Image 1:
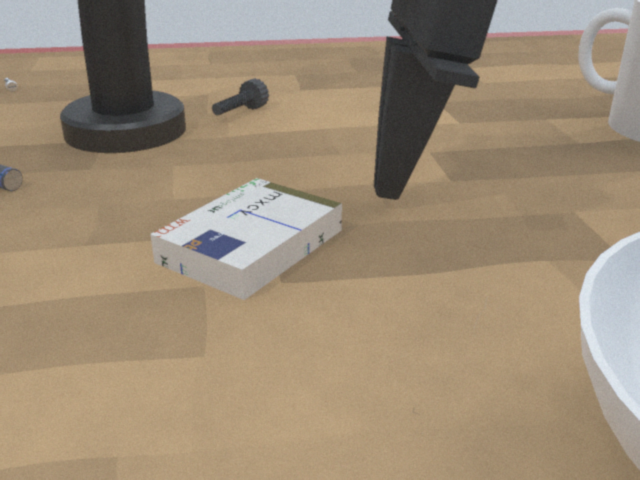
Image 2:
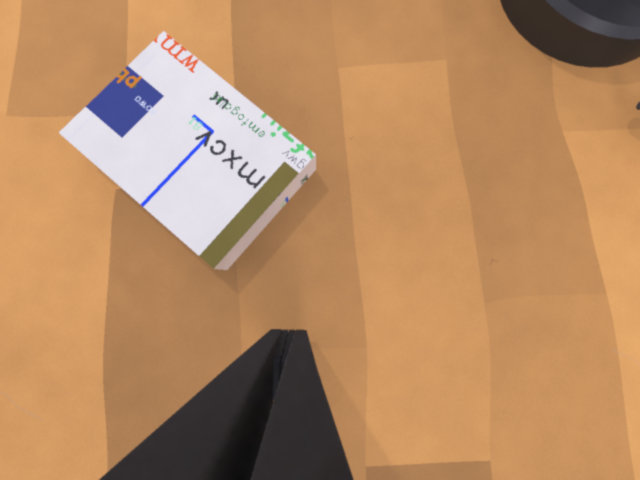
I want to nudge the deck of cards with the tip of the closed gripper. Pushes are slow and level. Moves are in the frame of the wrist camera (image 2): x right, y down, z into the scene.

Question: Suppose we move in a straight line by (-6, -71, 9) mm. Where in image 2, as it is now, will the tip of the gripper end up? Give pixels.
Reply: (277, 171)

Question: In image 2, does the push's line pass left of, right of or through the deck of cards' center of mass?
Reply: Right of it

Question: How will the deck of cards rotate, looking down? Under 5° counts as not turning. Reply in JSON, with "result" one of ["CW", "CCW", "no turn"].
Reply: {"result": "CCW"}
